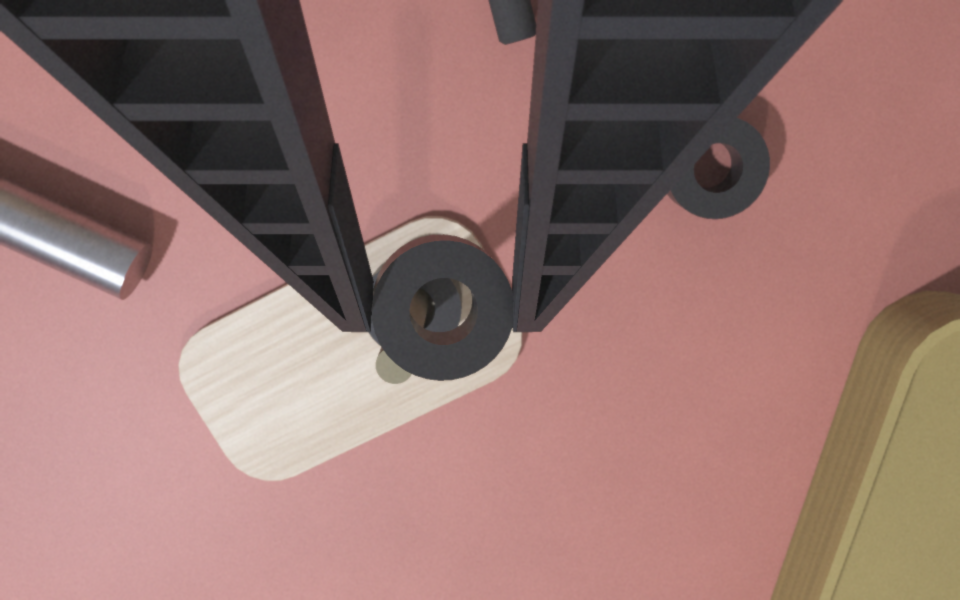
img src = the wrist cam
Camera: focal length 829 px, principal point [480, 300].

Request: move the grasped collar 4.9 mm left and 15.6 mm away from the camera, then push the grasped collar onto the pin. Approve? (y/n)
No. Swing the grasped collar's back end 5.3° left and 5.6° away from the camera, pivoting on its leading end. Then make that move, and push it straight on.
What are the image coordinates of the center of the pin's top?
[394, 365]
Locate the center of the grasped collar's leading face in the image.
[440, 300]
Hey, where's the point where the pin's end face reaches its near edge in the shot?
[398, 348]
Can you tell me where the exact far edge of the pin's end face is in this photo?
[390, 383]
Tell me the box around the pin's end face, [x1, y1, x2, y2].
[375, 347, 413, 384]
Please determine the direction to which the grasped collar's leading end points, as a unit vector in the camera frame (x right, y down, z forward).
[-0.11, -0.19, 0.98]
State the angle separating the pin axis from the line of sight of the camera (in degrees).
20.4°
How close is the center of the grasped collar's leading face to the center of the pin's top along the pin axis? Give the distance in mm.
7.1 mm
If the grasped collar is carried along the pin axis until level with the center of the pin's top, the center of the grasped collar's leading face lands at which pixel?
[441, 290]
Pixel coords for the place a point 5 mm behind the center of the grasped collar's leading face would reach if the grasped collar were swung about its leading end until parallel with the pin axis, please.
[438, 309]
